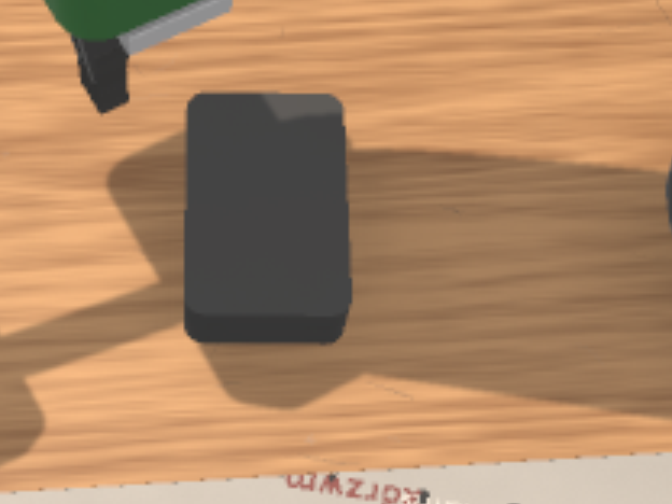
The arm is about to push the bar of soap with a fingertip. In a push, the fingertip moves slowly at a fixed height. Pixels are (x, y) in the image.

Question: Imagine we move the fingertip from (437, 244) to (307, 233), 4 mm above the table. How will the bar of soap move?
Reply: It slides along with almost no turn.
